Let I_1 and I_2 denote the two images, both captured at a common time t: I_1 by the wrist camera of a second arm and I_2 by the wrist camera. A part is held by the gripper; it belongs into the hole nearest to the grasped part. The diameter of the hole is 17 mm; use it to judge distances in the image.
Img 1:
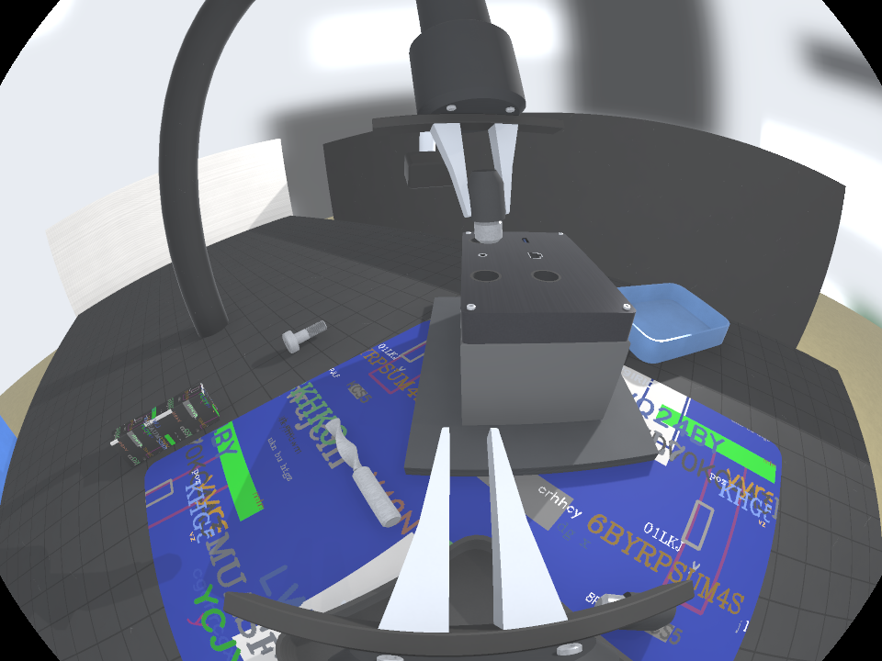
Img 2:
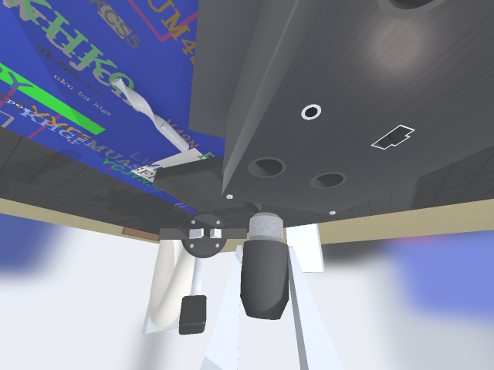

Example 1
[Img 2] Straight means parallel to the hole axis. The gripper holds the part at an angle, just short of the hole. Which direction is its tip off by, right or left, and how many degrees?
Right, 3 degrees
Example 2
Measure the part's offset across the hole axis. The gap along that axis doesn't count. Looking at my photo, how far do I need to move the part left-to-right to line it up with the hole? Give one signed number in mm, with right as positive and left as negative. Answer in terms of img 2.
+1 mm
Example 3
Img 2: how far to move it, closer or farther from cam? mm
closer, 6 mm
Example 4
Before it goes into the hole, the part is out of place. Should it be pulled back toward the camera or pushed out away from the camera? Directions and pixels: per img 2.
Pulled back
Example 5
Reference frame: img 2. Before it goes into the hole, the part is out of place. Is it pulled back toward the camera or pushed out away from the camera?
Pushed out
